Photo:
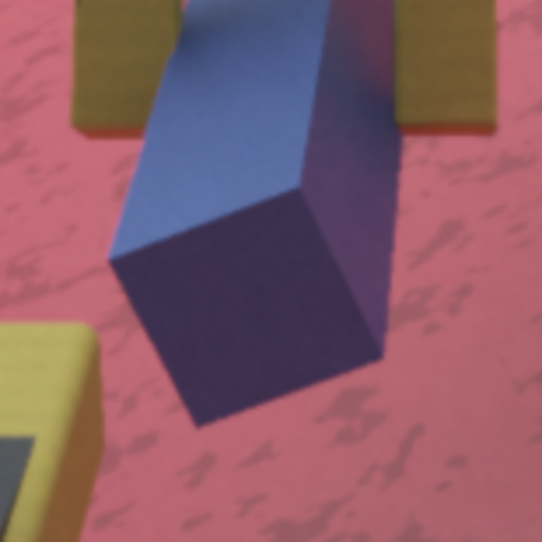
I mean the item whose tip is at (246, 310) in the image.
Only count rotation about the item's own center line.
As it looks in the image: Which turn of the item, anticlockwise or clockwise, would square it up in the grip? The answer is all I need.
Clockwise

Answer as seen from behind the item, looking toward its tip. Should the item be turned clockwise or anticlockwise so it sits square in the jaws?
Anticlockwise

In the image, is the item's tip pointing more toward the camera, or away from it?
Toward

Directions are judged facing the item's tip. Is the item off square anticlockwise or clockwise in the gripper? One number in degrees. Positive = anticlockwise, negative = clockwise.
22
